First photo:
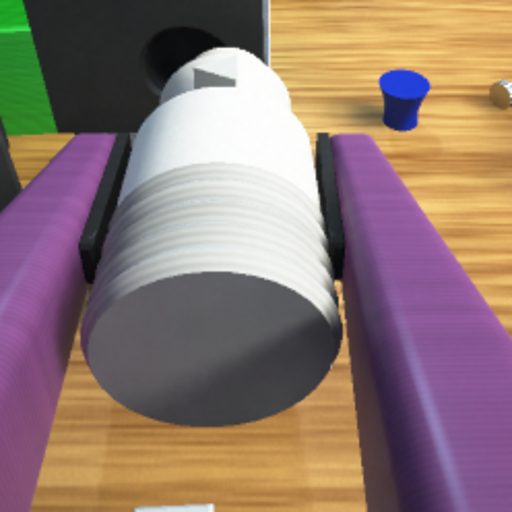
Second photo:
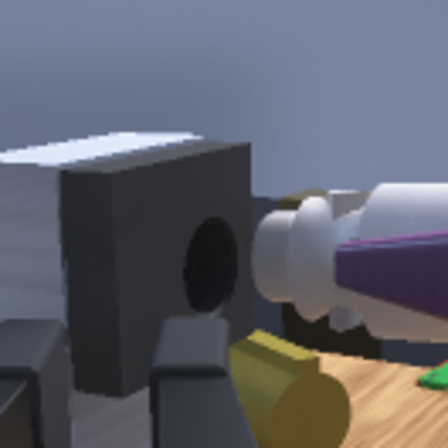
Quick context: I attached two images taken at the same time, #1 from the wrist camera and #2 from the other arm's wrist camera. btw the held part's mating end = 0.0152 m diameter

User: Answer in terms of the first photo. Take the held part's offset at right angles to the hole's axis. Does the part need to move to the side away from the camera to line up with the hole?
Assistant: Yes
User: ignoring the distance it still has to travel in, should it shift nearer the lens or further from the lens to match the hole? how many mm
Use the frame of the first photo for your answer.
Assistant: further from the lens, 3 mm
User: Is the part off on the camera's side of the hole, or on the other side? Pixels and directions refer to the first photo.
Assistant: the camera's side
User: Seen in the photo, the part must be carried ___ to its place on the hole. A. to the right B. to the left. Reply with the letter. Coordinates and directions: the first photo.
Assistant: B
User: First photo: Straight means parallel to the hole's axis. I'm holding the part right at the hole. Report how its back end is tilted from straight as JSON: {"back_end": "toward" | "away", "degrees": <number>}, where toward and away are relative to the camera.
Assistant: {"back_end": "toward", "degrees": 3}
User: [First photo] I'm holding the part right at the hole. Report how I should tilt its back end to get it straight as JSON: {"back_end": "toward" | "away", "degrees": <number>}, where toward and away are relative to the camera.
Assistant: {"back_end": "away", "degrees": 3}
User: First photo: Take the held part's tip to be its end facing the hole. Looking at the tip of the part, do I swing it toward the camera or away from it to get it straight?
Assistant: Toward
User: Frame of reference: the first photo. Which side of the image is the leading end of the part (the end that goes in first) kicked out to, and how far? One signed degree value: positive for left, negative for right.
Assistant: 2°
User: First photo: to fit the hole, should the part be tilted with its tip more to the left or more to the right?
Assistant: right
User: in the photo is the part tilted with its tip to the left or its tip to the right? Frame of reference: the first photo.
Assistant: left
